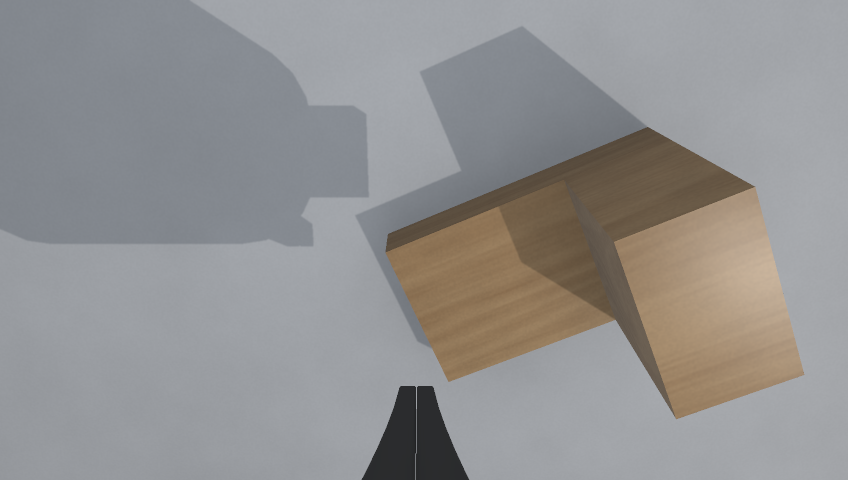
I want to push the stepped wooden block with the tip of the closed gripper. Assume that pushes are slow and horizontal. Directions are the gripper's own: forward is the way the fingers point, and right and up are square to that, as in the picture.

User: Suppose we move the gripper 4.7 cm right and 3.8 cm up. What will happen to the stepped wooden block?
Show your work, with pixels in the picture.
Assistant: The push goes from [416, 397] to [636, 241].
In the picture, it goes mostly right.
The center of mass is at [604, 262]. Projected to the push's height, it's at [640, 313].
The push's line passes above the center of mass.
Pushing right, above the center of mass, turns it clockwise.
Answer: It slides, and turns clockwise by about 15° (seen from above).
